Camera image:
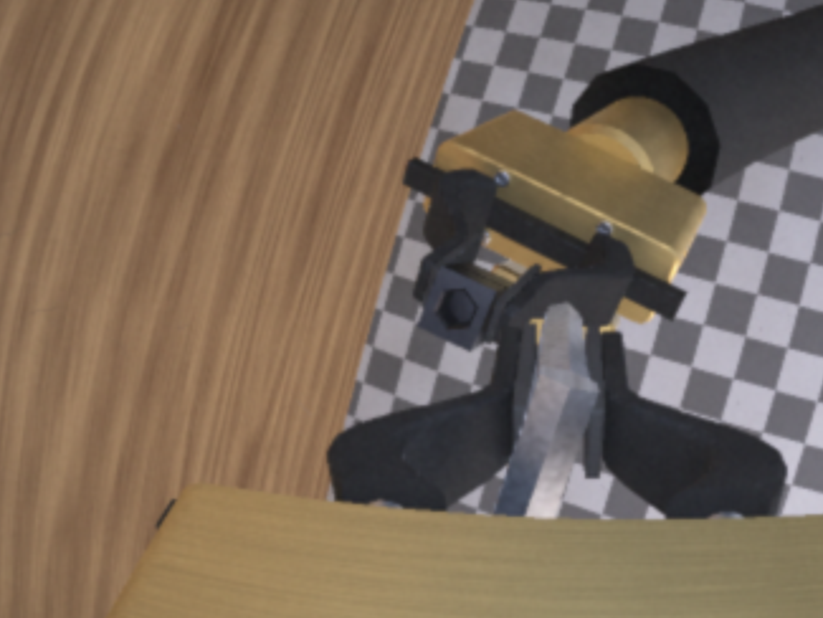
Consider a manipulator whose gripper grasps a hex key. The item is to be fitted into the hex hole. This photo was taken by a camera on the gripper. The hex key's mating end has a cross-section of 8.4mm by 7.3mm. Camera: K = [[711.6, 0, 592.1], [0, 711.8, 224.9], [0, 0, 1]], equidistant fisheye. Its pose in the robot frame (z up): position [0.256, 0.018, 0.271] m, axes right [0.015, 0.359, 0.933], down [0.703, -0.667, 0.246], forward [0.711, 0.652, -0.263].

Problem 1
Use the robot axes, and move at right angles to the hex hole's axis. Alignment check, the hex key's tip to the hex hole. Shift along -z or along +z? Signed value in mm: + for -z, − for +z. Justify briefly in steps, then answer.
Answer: Move right ≈ -24.9 mm, along [-0.03, 0.32, 0.95]
Move toward the bottom of the picture ≈ -1.3 mm, along [0.69, -0.68, 0.25]
z: -24.9 × 0.95 + -1.3 × 0.25 = -24.0 mm
=> 24.0
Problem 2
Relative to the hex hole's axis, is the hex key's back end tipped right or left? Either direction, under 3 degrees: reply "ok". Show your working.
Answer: Leading end at (561, 320)
50 mm back along its center line: (559, 382)
If it were straight, that would be at (525, 362)
The difference has a component of 34.1 px right
At about 7.04 px/mm, that's 34.1 / 7.04 = 4.8 mm
Its back end leans asin(4.8 / 50) = 6° that way, so its leading end points left
=> right
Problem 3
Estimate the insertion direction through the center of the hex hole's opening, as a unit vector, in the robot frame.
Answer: [0.72, 0.66, -0.20]
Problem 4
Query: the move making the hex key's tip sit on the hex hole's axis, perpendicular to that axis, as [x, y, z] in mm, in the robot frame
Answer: [-0.2, -7.1, -23.9]
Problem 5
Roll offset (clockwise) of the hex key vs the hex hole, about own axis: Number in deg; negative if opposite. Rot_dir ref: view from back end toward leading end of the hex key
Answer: -5
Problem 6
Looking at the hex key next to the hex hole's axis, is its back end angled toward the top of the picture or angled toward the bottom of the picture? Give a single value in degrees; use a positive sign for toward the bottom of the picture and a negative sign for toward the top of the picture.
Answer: 3
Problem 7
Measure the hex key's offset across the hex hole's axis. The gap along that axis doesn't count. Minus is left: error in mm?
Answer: 24.9 mm
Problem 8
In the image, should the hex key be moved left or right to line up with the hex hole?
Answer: Left
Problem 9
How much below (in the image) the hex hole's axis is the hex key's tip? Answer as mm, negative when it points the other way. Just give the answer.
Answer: 1.3
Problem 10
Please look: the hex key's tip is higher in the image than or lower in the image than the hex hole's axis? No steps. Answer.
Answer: lower
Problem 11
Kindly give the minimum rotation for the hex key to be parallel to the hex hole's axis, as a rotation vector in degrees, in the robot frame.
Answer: [4, -5, -2]
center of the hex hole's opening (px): (455, 309)
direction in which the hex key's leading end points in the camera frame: [-0.04, -0.04, 1.00]
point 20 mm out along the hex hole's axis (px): (430, 319)
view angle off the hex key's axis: 10 degrees
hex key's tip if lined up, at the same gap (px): (446, 312)
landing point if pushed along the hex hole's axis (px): (565, 316)
